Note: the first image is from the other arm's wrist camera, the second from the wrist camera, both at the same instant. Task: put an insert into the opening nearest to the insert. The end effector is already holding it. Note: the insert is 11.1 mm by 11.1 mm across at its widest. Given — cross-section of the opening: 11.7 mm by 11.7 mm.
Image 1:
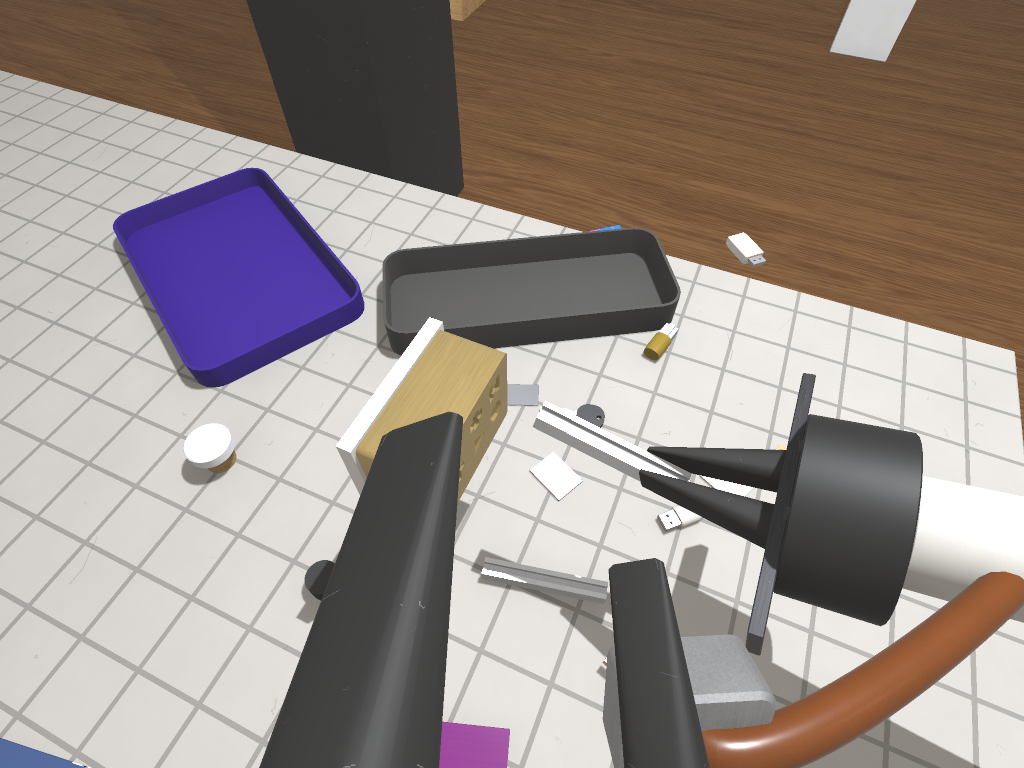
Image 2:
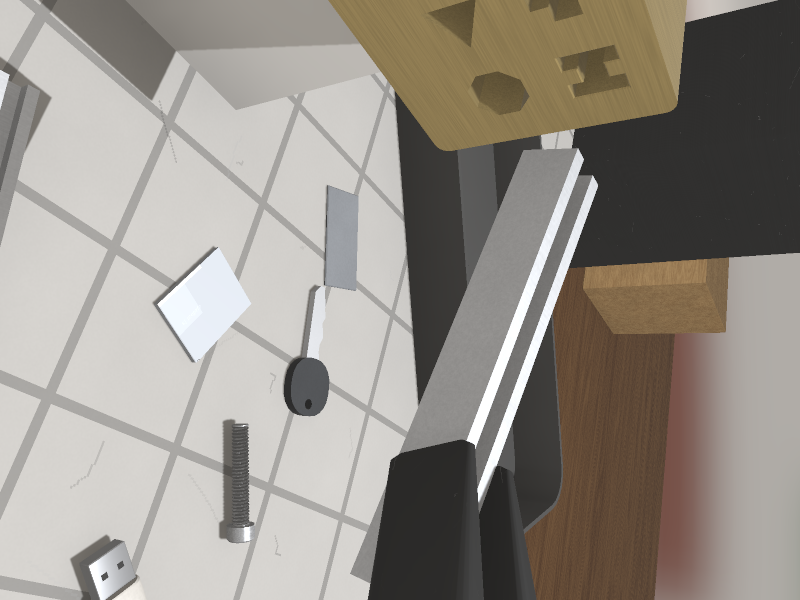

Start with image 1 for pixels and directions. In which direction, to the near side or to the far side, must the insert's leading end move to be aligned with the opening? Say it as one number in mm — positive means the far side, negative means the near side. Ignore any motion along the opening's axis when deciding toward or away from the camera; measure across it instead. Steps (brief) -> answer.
Image 1: tip at x=538, y=413, opening at x=494, y=388
Image 2: tip at x=561, y=167, opening at x=593, y=73
Let g be the gap along the axis, d the offset away from image 1's camera, and s the offset downward in image 1
s ≈ 4.2 mm
In image 1 it looks 25.7 mm out along the axis: 0.96 g + 0.27 d = 25.7
In image 2 it looks -3.1 mm across the axis (right is positive): -0.56 d - 0.83 s = -3.1
Solving: g = 27.0 mm, d = -0.7 mm
So: 0.7
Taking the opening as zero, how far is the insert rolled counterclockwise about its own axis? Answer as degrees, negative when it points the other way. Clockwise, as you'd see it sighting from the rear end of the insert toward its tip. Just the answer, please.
2
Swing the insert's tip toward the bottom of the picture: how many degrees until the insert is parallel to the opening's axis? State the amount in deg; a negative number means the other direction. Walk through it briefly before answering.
Tip at x=538, y=413
50 mm back along its center line: x=627, y=458
If it were straight, that would be at x=632, y=449
The difference has a component of 10.5 px toward the bottom of the picture
At about 2.01 px/mm, that's 10.5 / 2.01 = 5.2 mm
Its rear end leans asin(5.2 / 50) = 6° that way, so its tip points toward the top of the picture
So: 6
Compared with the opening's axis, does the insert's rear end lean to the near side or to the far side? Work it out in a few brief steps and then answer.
If it were straight, the insert would be seen about 79° from end-on
It's seen about 88° from end-on
Its rear end leans 88 - 79 = 9° to the far side, so its tip points to the near side
So: Far side
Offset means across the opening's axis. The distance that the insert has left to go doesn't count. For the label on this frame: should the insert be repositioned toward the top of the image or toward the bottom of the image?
Top
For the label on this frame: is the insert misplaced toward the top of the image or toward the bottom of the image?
Bottom
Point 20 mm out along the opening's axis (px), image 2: x=580, y=150
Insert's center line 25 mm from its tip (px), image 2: x=517, y=281
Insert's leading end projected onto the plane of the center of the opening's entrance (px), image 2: x=579, y=61
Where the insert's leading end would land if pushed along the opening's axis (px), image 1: x=491, y=395
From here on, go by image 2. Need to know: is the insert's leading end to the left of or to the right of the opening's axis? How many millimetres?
3.1 mm left
